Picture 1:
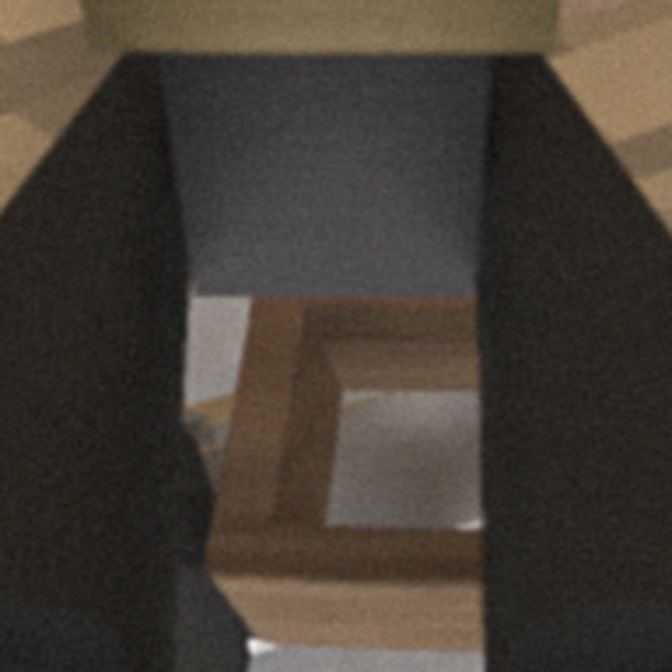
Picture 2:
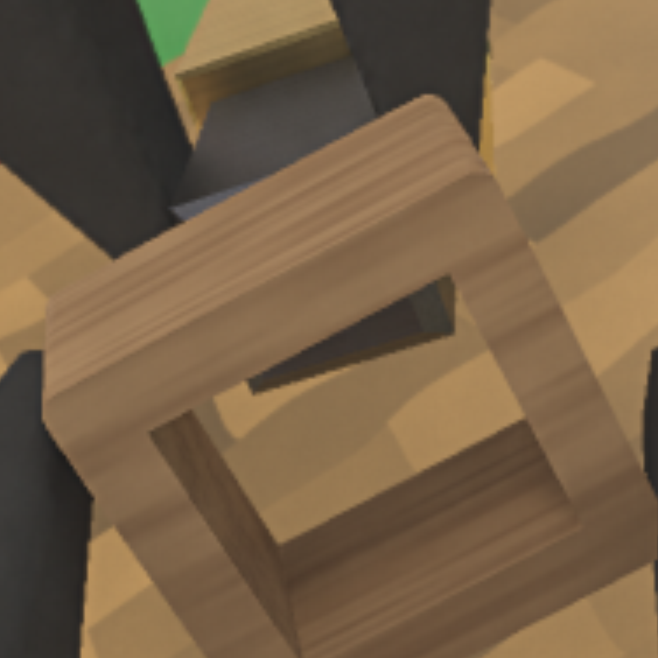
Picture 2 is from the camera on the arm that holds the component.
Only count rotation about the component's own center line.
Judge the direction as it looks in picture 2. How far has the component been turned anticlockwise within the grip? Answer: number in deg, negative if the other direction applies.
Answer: 26
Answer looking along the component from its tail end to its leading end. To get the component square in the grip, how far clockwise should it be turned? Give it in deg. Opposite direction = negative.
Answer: 26
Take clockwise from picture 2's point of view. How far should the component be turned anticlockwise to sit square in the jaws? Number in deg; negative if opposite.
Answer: -26
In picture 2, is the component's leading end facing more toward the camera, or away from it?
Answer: Away
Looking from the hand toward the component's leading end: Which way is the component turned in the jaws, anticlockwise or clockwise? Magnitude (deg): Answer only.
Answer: 26 deg anticlockwise
